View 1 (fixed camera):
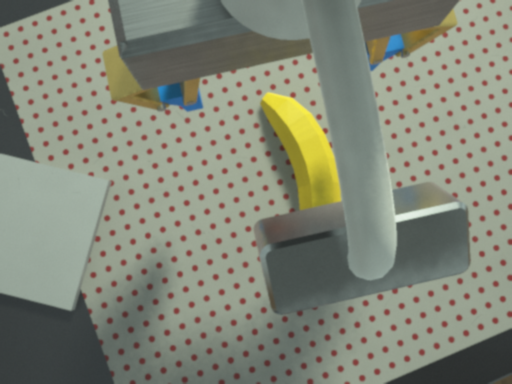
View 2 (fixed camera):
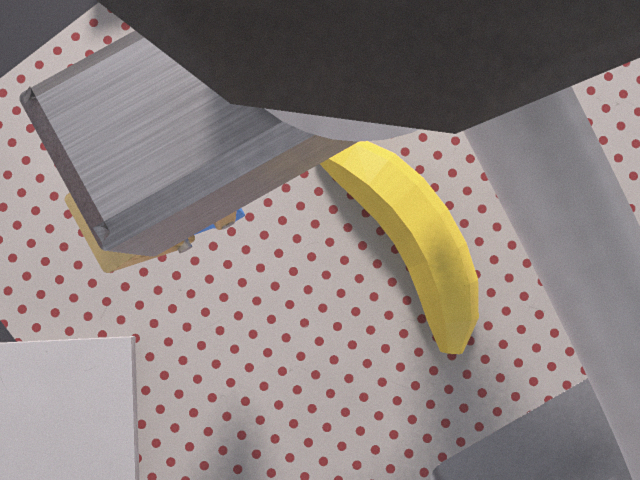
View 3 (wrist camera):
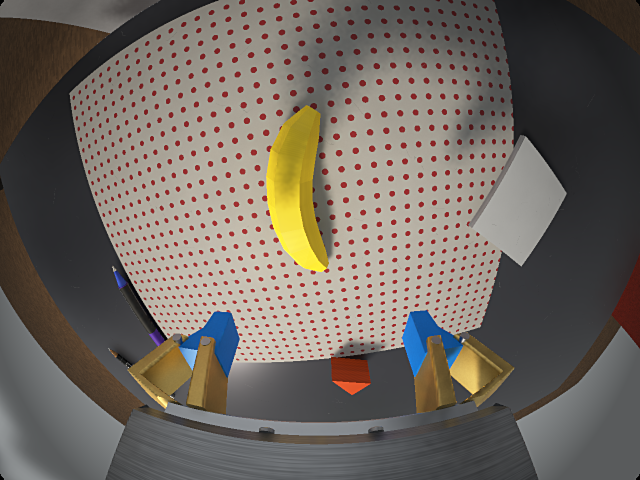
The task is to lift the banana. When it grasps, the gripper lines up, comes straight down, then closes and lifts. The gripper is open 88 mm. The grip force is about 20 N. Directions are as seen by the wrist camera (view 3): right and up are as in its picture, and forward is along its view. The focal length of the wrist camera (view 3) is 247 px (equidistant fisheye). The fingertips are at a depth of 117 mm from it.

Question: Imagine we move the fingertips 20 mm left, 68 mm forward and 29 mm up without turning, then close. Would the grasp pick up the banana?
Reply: Yes.

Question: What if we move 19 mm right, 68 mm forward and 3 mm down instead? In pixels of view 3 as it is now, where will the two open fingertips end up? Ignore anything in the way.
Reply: (288, 301) and (399, 299)

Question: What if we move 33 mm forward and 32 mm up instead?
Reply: (250, 261) and (390, 260)

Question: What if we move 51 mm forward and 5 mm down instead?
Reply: (259, 309) and (382, 308)
